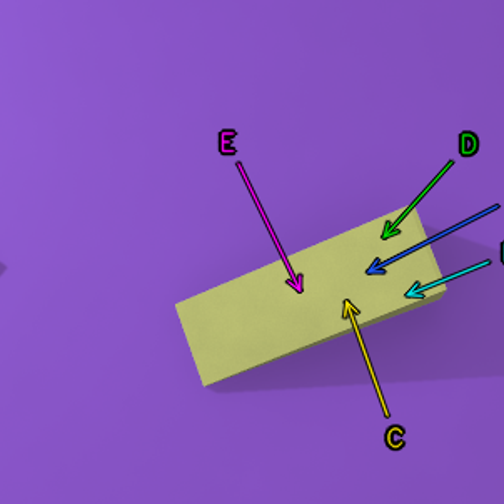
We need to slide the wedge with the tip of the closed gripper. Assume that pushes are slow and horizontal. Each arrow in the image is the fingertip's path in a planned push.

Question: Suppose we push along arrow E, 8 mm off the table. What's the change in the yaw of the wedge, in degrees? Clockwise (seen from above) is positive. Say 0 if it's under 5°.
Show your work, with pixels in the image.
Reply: The push goes from (238, 163) to (299, 290).
In the image, it goes mostly down.
The center of mass is at (340, 286).
The push's line passes left of the center of mass.
Pushing down, left of the center of mass, turns it counterclockwise.
Answer: -17
